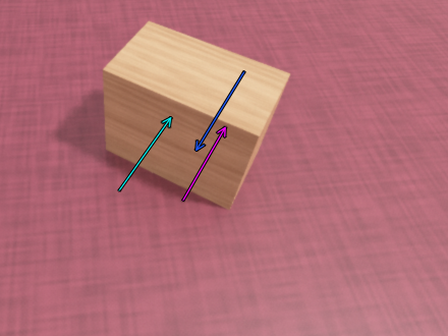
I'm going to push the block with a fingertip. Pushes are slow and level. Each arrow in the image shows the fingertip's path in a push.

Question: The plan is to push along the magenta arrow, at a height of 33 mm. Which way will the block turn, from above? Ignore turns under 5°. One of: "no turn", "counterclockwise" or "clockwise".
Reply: counterclockwise
